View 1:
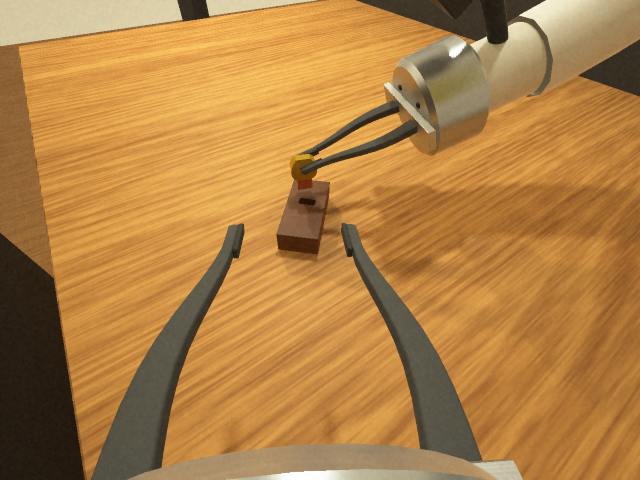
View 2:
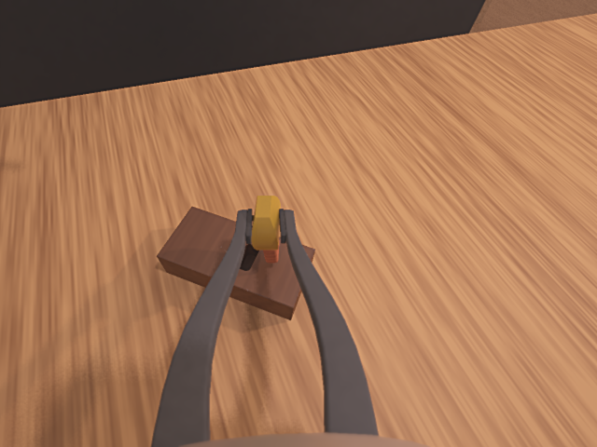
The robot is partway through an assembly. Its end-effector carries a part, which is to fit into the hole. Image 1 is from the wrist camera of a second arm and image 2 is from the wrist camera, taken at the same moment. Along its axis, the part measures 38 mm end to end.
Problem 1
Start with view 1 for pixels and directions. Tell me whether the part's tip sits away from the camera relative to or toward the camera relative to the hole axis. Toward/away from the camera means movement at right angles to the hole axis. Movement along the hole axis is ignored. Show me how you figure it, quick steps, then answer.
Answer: View 1: leading end at (304, 186), hole at (307, 201)
View 2: leading end at (272, 251), hole at (247, 257)
Let g be the gap along the axis, d the offset away from view 1's camera, and s the offset to the right in view 1
s ≈ -2.1 mm
In view 1 it looks 14.9 mm out along the axis: 0.74 g + 0.67 d = 14.9
In view 2 it looks 13.7 mm across the axis (right is positive): 0.94 d - 0.33 s = 13.7
Solving: g = 7.6 mm, d = 13.8 mm
Answer: Away

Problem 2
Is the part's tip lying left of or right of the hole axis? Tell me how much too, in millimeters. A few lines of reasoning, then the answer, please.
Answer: Leading end at (304, 186), hole at (307, 201)
Gap along the axis ≈ 7.6 mm
Pushed straight in, it lands at (304, 192)
Its miss has a component of 2.1 px left
Scale that way ≈ 1.0 px/mm
Offset = 2.1 / 1.0 = 2.1 mm
Answer: Left, 2.1 mm

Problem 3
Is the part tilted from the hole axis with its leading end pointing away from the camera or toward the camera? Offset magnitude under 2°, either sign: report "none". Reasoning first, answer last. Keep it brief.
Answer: If it were straight, the part would be seen about 51° from end-on
It's seen about 43° from end-on
Its upper end leans 51 - 43 = 8° toward the camera, so its leading end points away from the camera
Answer: Away

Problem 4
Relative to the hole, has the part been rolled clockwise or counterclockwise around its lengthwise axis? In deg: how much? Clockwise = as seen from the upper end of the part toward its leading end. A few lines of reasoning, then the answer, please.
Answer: Across its leading end, its midline runs from (297, 187) to (311, 185)
Matched to the hole, that would run from (297, 185) to (311, 187)
So it's rolled about 19° counterclockwise
Answer: Counterclockwise, 19°

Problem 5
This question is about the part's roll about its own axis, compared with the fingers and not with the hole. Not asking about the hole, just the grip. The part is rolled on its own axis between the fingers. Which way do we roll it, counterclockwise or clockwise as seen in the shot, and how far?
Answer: Counterclockwise, 5°

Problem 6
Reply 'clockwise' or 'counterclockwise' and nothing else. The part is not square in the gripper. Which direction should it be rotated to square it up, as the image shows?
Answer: counterclockwise

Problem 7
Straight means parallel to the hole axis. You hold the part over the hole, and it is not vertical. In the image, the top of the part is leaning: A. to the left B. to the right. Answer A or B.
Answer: A

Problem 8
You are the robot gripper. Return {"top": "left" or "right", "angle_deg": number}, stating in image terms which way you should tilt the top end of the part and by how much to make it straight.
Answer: {"top": "right", "angle_deg": 2}
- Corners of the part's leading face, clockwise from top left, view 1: (297, 185), (311, 183), (312, 188), (298, 190)
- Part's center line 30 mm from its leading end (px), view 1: (303, 163)
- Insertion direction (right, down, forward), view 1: [-0.02, 0.65, 0.76]
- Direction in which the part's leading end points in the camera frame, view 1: [0.01, 0.54, 0.84]
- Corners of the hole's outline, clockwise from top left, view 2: (247, 242), (260, 247), (248, 272), (234, 266)
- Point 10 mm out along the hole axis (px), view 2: (246, 248)
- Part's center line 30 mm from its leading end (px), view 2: (265, 217)
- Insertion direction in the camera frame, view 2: [-0.07, 0.56, 0.83]
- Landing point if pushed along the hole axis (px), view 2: (272, 258)

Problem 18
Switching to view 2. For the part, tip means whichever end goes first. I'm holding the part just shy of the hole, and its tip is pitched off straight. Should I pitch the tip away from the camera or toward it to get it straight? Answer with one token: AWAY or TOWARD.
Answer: AWAY

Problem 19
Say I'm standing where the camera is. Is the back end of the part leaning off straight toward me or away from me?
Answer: Away
